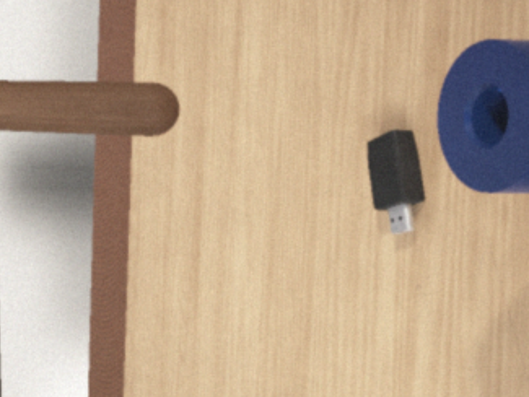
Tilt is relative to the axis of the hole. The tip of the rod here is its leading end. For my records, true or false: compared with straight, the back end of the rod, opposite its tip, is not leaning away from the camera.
False
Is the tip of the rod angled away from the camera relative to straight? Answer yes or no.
no
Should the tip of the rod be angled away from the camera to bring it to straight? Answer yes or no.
yes
